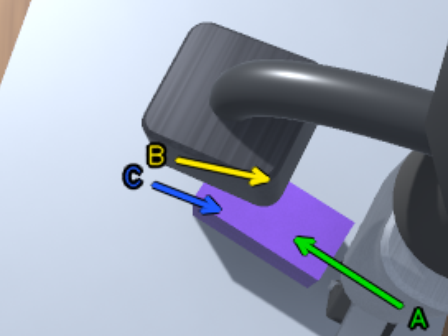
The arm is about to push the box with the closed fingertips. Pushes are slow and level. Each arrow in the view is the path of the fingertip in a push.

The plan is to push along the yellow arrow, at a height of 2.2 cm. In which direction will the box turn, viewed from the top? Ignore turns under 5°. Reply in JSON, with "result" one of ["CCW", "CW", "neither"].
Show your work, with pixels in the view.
The push goes from (178, 160) to (266, 179).
In the view, it goes mostly right.
The center of mass is at (269, 218).
The push's line passes above the center of mass.
Pushing right, above the center of mass, turns it clockwise.
Answer: {"result": "CW"}
